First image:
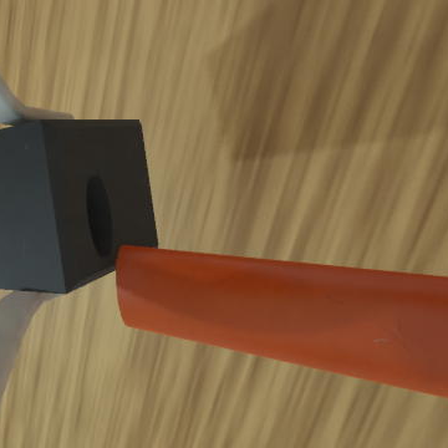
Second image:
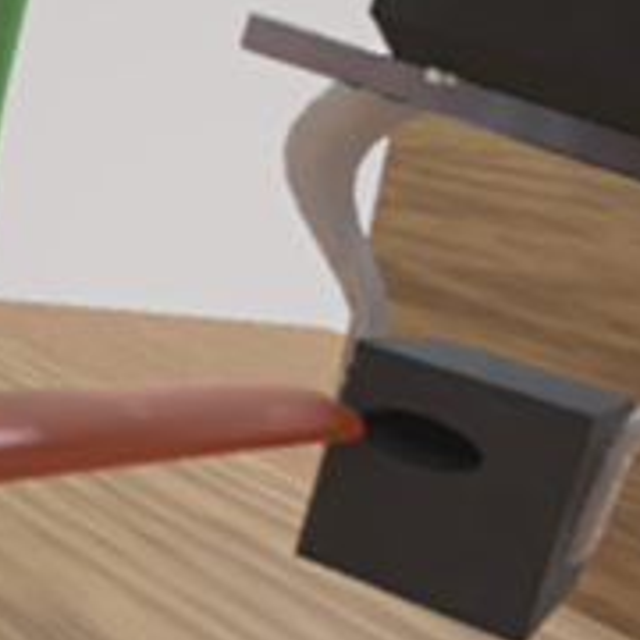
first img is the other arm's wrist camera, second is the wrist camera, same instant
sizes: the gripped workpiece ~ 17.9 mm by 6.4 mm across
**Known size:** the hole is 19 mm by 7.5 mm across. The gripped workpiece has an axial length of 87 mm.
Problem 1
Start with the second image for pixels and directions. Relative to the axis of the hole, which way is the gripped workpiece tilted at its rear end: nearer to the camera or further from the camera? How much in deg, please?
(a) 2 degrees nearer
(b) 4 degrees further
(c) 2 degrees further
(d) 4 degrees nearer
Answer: b
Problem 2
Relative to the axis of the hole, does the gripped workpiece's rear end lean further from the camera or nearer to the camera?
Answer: Further
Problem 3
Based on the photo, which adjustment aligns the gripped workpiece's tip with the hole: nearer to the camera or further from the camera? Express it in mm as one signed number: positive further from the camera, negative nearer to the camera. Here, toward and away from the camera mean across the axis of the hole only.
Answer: -13.5
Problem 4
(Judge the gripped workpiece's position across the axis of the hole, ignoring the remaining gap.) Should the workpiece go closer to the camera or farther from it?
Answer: Closer
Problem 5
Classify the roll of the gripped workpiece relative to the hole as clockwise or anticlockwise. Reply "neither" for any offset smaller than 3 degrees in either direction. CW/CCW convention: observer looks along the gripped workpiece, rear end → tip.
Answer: neither
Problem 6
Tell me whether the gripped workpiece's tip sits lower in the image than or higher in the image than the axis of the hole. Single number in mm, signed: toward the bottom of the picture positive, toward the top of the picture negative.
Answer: -7.4
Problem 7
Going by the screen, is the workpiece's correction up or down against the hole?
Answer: The correction is down on the screen.
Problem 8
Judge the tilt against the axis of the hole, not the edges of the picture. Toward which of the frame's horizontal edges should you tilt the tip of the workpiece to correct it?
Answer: Toward the top edge
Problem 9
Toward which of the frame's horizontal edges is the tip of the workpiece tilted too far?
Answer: Toward the bottom edge
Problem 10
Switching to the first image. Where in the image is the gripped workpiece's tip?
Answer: [123, 285]
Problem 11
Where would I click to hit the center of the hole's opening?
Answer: [99, 216]
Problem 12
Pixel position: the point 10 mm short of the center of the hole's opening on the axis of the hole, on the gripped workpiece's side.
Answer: [136, 213]
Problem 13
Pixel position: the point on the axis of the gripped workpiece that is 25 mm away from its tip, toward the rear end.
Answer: [231, 302]
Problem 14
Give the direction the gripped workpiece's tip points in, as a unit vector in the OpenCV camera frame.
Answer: [-0.85, 0.03, 0.53]
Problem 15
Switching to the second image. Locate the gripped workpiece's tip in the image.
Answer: [309, 411]
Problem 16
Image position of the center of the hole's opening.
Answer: [417, 440]
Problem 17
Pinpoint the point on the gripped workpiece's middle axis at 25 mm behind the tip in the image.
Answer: [223, 417]
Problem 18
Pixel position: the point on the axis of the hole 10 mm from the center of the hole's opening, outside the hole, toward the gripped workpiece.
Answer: [397, 446]
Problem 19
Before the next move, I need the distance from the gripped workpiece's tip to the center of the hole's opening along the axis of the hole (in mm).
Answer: 3.3
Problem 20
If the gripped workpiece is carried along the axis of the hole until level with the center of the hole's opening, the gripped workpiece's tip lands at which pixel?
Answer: [318, 409]
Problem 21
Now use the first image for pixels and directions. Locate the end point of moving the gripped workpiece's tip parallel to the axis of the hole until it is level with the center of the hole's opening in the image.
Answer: [111, 284]
